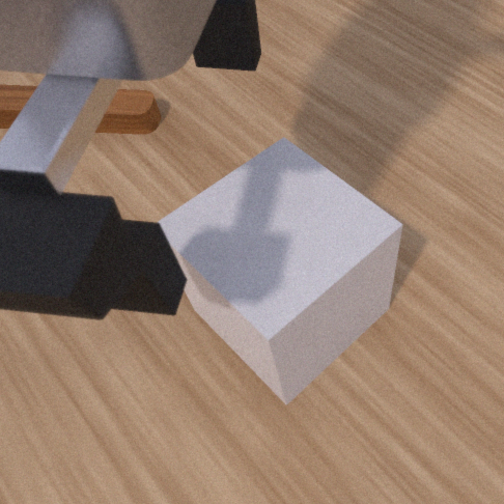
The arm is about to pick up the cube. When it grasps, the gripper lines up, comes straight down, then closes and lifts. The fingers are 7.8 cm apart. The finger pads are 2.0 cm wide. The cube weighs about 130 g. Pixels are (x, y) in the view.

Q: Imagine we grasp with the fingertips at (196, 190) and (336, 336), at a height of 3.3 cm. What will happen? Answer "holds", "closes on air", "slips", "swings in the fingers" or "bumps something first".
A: holds
